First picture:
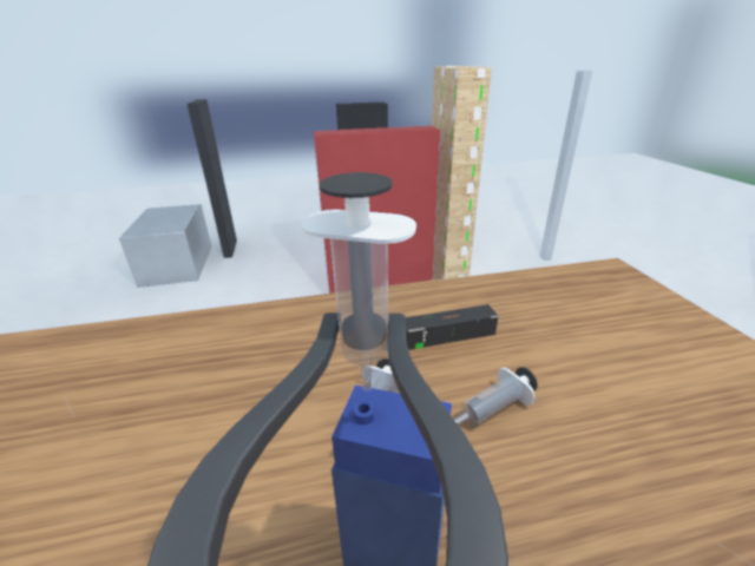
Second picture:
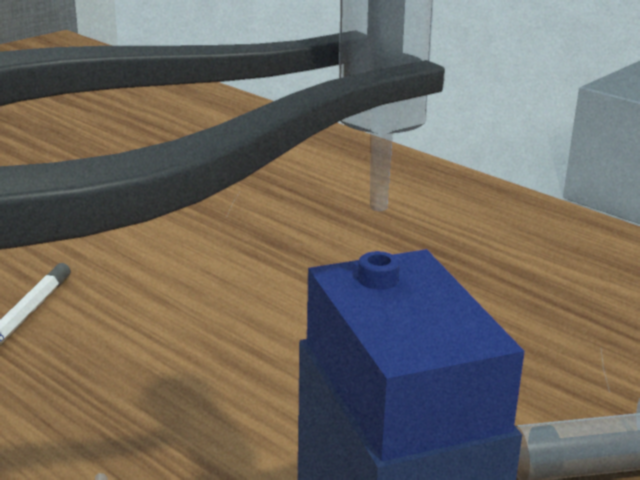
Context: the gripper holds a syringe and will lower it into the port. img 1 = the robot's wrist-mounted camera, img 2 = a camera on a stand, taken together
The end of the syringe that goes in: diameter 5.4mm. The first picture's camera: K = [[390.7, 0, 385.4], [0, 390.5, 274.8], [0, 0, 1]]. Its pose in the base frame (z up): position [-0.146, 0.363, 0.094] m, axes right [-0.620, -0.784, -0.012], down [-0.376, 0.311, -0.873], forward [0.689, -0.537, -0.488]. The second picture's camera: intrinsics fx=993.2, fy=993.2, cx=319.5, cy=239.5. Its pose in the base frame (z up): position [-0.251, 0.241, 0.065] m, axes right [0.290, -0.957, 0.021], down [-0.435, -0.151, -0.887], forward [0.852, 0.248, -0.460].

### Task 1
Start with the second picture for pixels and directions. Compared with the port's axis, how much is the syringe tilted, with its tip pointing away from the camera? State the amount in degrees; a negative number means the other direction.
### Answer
0
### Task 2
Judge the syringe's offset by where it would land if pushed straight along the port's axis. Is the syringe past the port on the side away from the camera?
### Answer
No
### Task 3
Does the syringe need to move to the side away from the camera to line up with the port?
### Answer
Yes
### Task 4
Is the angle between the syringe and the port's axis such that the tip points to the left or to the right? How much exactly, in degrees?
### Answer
right, 1°
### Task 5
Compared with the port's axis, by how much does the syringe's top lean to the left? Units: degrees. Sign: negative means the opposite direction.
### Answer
+1
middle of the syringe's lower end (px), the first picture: (367, 387)
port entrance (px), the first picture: (363, 408)
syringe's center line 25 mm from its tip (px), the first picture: (365, 346)
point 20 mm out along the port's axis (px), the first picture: (362, 377)
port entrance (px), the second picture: (379, 260)
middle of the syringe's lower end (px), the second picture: (378, 207)
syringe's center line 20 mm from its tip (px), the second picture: (381, 130)
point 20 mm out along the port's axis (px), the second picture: (383, 188)
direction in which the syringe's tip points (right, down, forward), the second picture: [-0.01, 0.89, 0.46]
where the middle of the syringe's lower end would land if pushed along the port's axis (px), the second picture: (375, 267)
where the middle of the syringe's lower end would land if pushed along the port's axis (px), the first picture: (368, 413)
